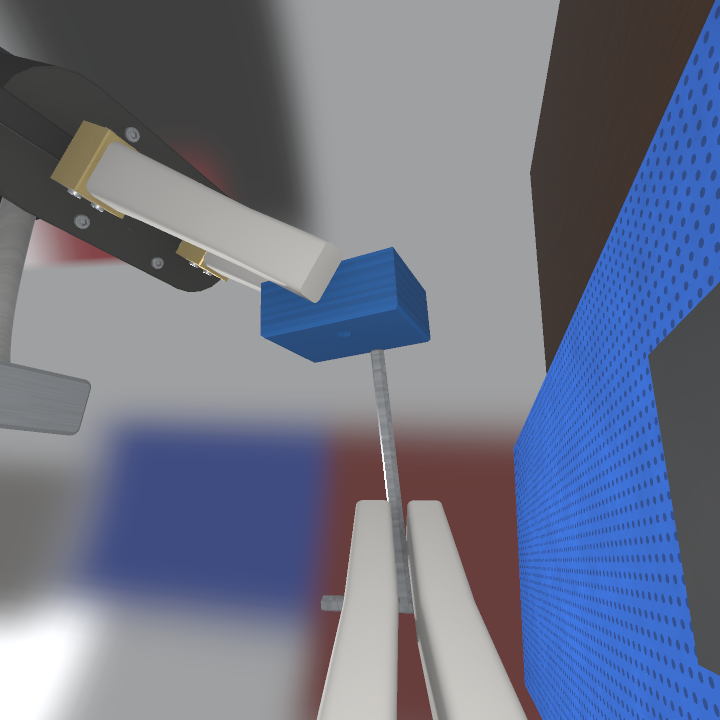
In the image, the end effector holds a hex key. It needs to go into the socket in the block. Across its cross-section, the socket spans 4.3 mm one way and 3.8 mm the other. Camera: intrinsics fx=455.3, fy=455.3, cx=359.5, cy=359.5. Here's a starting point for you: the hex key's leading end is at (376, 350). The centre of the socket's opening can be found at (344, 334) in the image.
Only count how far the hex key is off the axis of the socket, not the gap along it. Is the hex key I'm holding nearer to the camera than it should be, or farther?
It's farther than it should be.

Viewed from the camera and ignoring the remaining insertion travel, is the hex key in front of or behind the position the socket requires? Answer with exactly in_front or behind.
behind

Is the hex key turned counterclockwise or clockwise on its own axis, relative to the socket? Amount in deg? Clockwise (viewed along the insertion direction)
Hard to tell from this view: probably between 31° clockwise and 3° counterclockwise. A closer look or another angle would help.

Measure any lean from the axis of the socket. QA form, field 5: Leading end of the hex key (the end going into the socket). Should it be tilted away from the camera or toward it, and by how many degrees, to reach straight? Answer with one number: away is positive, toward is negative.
8°

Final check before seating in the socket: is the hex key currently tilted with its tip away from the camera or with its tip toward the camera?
It is tilted with its tip 8° toward the camera.

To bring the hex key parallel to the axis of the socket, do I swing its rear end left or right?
Left
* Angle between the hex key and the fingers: 59°
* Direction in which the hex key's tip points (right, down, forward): [-0.11, -0.98, 0.17]
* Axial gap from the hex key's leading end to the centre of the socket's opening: 3.9 mm
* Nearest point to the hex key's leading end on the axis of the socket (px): (345, 348)
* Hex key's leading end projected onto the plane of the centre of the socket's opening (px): (376, 336)
